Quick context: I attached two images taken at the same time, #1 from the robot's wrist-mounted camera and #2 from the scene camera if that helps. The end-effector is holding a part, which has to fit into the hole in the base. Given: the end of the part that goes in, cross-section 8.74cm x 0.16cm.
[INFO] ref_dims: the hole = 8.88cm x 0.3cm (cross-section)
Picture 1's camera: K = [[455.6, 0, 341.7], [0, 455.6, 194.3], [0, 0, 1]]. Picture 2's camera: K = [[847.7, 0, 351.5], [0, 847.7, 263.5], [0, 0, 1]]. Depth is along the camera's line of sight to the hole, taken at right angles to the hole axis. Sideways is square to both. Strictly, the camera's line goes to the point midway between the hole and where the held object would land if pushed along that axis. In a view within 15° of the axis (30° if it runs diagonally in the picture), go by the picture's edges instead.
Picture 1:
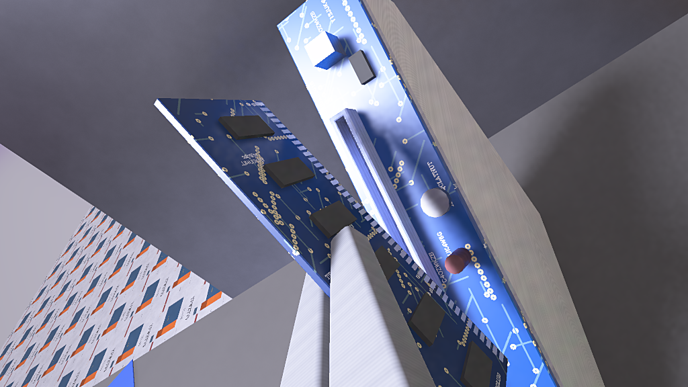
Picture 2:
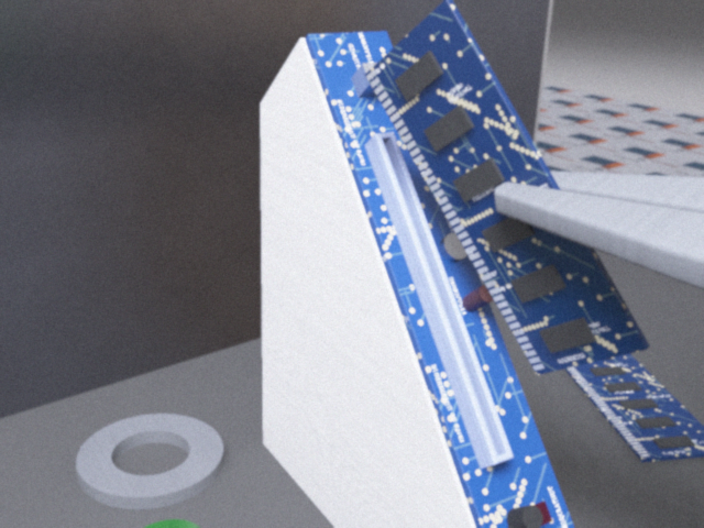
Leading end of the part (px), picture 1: x=375, y=224
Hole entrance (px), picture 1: x=409, y=263
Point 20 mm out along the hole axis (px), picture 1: x=381, y=283
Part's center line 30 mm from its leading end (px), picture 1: x=326, y=262
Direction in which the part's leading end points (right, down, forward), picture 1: [0.37, -0.18, 0.91]
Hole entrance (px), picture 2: x=442, y=288
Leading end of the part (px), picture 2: x=452, y=224
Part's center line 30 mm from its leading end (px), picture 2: x=530, y=183
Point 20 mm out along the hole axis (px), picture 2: x=483, y=260
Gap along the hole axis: 11.8 mm
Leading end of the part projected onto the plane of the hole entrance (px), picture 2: x=429, y=241
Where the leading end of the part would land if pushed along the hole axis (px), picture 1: x=392, y=217
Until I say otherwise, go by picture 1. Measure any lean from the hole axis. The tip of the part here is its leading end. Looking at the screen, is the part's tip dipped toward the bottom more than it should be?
No
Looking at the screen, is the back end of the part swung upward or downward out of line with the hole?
downward
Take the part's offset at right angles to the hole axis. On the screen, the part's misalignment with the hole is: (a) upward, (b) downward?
(a) upward
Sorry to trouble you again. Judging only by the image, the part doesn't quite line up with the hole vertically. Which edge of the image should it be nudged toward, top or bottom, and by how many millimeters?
Bottom, 12.8 mm
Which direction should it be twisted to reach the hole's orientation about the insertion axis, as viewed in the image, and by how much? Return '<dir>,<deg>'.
clockwise,17
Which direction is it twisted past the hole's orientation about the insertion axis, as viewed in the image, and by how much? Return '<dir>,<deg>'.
counterclockwise,17
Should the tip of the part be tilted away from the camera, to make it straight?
No
